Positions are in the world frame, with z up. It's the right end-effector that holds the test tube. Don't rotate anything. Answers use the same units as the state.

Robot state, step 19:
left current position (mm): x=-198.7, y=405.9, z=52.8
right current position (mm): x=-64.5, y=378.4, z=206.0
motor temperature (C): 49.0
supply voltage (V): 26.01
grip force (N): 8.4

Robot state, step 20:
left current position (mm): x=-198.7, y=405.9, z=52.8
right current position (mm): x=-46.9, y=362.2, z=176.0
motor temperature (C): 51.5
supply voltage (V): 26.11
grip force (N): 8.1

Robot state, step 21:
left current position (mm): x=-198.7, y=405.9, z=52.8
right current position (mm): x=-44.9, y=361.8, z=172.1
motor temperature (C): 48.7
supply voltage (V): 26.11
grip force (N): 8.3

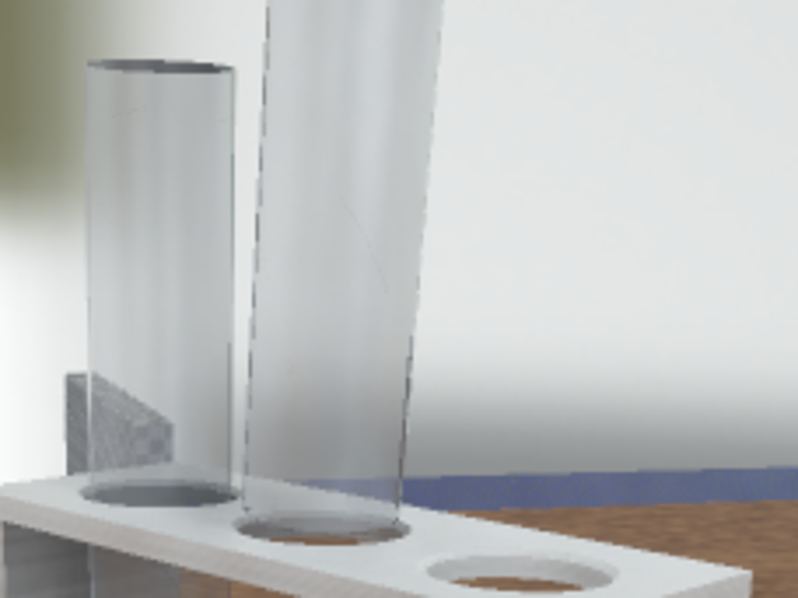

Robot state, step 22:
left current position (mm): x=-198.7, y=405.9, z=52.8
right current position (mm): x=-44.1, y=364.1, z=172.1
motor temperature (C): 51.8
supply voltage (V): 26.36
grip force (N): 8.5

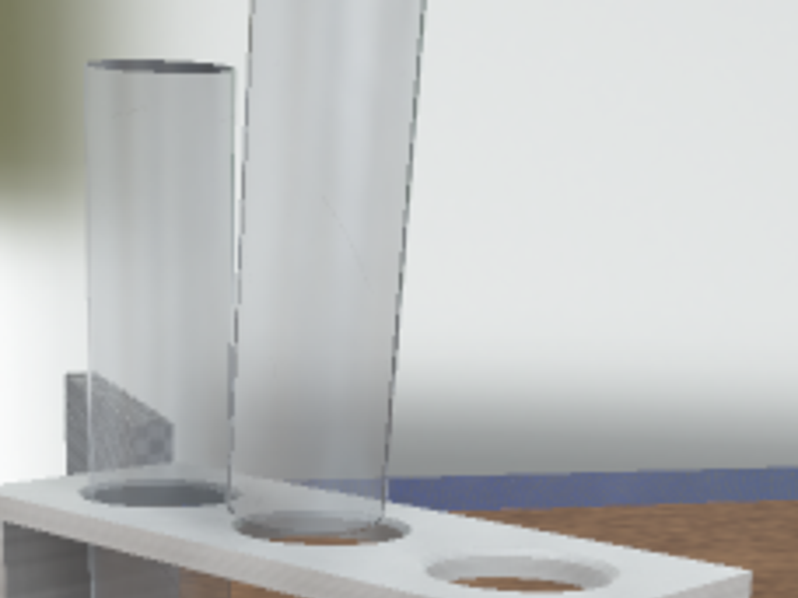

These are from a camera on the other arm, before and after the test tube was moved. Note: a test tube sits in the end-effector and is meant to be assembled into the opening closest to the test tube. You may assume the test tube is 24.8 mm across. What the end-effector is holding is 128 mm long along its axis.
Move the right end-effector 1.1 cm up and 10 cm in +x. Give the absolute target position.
x=55.9, y=364.1, z=183.1
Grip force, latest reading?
8.5 N
